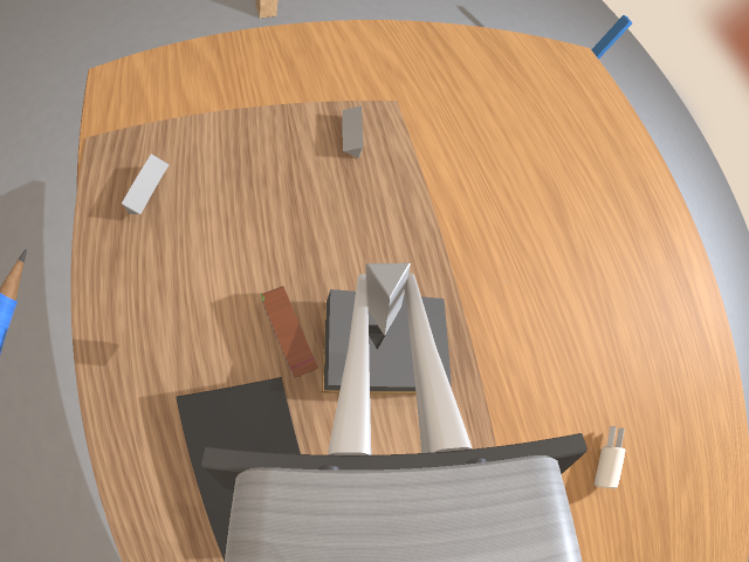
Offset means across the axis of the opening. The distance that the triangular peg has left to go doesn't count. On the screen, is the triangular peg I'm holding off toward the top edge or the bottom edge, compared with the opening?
bottom
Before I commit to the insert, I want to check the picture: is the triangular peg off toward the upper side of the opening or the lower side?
It's off toward the lower side in the picture.
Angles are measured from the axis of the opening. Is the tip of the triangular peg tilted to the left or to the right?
The tip is tilted to the right.
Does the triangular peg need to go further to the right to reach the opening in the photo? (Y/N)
Y
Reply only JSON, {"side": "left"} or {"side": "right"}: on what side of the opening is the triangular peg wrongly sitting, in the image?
{"side": "left"}
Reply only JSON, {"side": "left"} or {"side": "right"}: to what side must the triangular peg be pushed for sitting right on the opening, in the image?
{"side": "right"}
